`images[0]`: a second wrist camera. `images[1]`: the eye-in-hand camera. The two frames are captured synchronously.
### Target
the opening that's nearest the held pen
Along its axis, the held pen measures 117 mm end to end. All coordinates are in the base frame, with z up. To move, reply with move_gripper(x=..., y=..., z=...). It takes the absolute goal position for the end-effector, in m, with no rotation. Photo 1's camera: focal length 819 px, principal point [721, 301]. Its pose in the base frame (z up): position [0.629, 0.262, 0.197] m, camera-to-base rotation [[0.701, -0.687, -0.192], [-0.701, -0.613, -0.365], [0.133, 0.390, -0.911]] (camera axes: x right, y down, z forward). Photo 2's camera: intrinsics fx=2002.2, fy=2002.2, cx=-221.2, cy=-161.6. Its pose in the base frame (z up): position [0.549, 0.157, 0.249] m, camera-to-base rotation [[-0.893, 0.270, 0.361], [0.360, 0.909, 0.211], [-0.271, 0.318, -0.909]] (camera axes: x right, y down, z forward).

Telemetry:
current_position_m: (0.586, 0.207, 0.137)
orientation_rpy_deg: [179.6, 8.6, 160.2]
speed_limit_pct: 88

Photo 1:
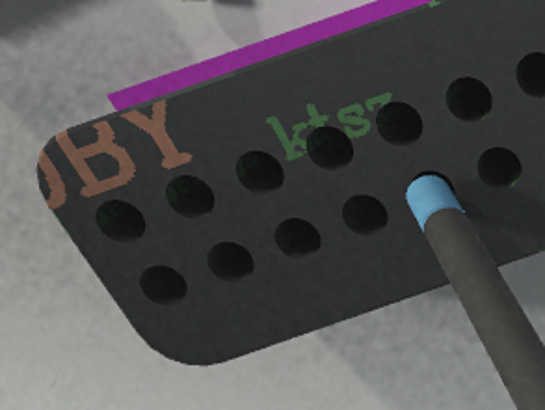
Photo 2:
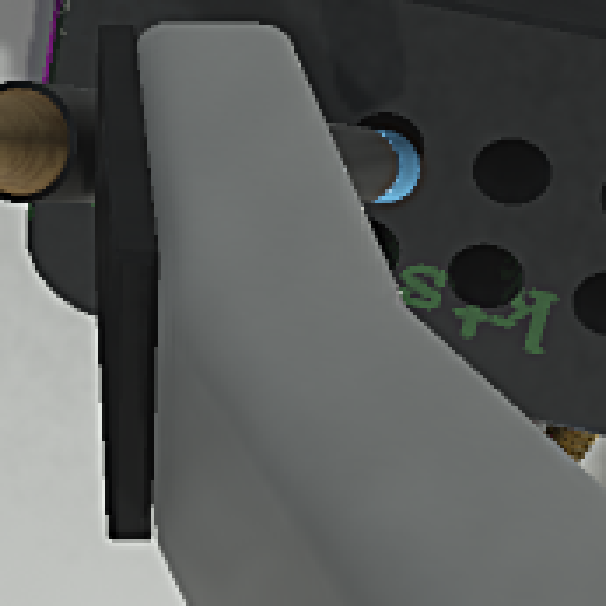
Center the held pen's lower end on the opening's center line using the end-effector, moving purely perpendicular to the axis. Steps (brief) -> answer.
Now at (0.586, 0.207, 0.137)
Move by (0.000, -0.001, 0.000)
x: 0.586 + 0.000 = 0.586
y: 0.207 - 0.001 = 0.206
z: 0.137 + 0.000 = 0.137
So: move_gripper(x=0.586, y=0.206, z=0.137)
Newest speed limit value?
88%
